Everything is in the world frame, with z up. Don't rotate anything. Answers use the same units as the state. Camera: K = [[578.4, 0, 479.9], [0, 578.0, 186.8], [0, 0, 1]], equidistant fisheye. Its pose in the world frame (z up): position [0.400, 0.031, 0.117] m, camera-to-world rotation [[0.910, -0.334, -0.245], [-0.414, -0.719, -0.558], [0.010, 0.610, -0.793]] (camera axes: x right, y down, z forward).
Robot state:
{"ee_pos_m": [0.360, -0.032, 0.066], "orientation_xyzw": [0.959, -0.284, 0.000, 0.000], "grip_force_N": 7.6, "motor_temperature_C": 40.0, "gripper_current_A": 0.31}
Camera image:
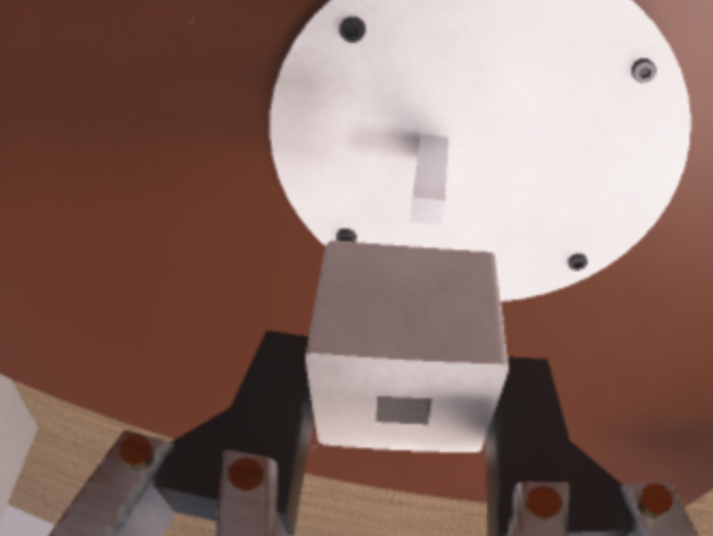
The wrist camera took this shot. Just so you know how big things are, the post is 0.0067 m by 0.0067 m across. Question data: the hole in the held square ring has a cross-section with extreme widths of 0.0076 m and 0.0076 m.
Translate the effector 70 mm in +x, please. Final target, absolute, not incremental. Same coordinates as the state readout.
[0.430, -0.032, 0.066]
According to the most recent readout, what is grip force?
7.6 N
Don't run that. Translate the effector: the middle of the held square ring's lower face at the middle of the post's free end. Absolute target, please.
[0.360, -0.037, 0.038]
